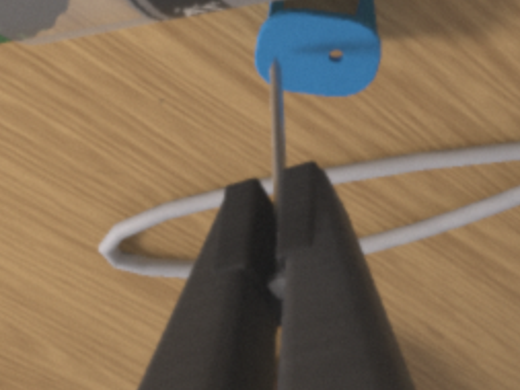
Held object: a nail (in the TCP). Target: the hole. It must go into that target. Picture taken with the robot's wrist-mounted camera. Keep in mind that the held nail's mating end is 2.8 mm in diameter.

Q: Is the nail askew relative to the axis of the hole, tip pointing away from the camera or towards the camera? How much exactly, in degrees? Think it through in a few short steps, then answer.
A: If it were straight, the nail would be seen about 39° from end-on
It's seen about 44° from end-on
Its back end leans 44 - 39 = 5° away from the camera, so its tip points towards the camera
Answer: towards, 5°
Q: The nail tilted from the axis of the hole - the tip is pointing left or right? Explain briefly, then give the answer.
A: Tip at [275, 57]
50 mm back along its center line: [283, 265]
If it were straight, that would be at [256, 248]
The difference has a component of 26.9 px right
At about 5.9 px/mm, that's 26.9 / 5.9 = 4.6 mm
Its back end leans asin(4.6 / 50) = 5° that way, so its tip points left
Answer: left
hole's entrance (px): [336, 56]
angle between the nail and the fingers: 8°
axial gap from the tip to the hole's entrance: 2.0 mm
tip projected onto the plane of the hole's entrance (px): [275, 51]
